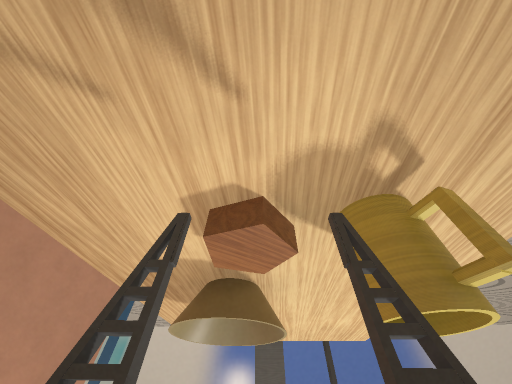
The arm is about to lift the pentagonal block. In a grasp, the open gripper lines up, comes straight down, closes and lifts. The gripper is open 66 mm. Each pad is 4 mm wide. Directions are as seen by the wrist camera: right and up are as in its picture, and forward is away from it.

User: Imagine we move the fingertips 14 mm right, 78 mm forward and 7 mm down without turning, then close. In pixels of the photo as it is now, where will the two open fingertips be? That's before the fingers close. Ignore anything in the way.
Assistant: (236, 213) and (311, 213)

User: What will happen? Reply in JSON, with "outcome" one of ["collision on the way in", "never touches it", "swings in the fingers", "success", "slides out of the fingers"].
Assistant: {"outcome": "collision on the way in"}

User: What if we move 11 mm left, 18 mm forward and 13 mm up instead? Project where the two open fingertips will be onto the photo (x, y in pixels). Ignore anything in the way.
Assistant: (182, 188) and (297, 188)

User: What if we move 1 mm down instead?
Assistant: (190, 217) and (328, 217)

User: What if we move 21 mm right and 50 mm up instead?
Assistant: (234, 111) and (372, 110)

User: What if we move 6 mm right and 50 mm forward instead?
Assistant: (221, 207) and (311, 207)
